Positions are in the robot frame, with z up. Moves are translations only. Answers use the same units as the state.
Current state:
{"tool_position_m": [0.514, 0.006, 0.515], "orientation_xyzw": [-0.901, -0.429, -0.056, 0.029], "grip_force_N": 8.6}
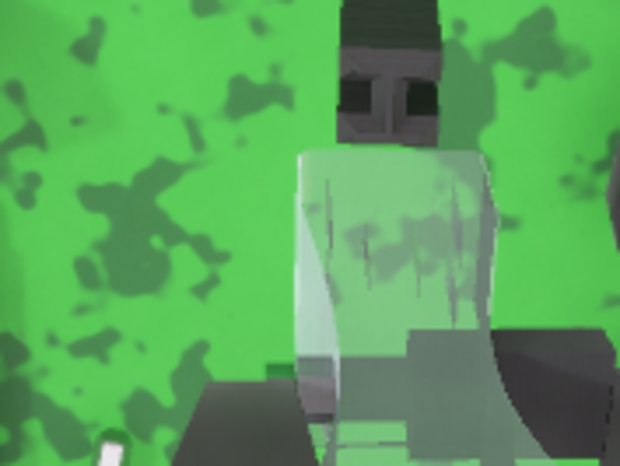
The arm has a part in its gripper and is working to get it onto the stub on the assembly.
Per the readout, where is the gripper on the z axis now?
0.515
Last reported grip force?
8.6 N
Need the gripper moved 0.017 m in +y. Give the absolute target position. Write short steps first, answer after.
Now at [0.514, 0.006, 0.515]
Move by [0.000, 0.017, 0.000]
x: 0.514 + 0.000 = 0.514
y: 0.006 + 0.017 = 0.023
z: 0.515 + 0.000 = 0.515
Final answer: [0.514, 0.023, 0.515]
